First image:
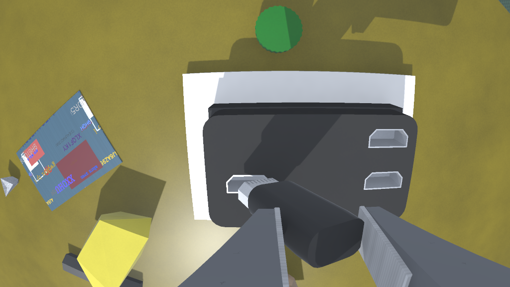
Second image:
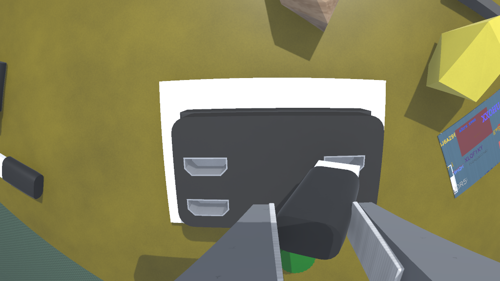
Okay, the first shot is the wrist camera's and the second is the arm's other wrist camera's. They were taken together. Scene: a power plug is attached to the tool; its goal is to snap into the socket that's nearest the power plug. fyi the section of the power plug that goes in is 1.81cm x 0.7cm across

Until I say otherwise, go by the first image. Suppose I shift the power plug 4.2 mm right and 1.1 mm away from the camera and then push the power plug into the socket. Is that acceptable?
Not yet. That move goes the wrong way. Swing the power plug's rear end 25° left and 7° away from the camera, pivoting on its leading end. Shift the power plug 4.2 mm left and 1.1 mm away from the camera. Then slide it straight in.
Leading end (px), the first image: [258, 187]
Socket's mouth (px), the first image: [248, 184]
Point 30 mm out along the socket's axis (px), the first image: [244, 219]
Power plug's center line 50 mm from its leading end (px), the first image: [334, 240]
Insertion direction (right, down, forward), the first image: [0.03, -0.26, 0.96]
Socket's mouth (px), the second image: [344, 164]
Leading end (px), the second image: [338, 170]
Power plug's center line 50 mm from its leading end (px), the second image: [307, 234]
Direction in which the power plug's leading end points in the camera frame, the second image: [0.45, -0.25, 0.86]
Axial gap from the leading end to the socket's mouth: 5.5 mm
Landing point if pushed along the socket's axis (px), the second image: [335, 166]
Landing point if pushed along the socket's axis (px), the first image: [258, 182]
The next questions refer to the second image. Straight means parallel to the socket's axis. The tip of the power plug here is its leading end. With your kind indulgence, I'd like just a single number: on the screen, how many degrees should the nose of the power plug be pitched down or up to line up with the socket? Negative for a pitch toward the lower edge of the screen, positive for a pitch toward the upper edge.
-5°
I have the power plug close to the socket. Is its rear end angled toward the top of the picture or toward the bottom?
Bottom
